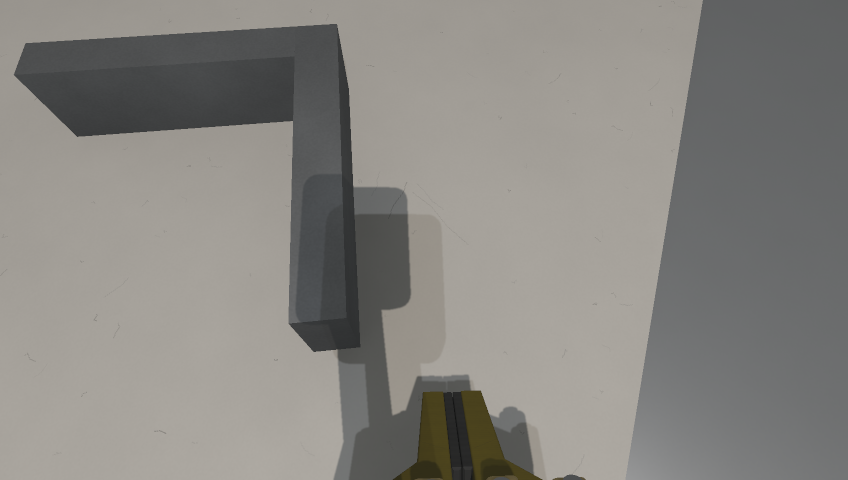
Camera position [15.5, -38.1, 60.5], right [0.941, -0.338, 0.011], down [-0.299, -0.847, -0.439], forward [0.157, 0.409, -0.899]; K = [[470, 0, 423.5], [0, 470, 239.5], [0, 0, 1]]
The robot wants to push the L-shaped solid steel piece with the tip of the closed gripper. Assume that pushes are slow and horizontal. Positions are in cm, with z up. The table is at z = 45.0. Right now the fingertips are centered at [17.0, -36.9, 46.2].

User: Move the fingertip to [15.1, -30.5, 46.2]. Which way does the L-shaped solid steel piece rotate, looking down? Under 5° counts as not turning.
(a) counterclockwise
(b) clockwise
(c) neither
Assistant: b

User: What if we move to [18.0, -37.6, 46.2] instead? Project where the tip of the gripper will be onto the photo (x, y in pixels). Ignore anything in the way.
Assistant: [493, 421]
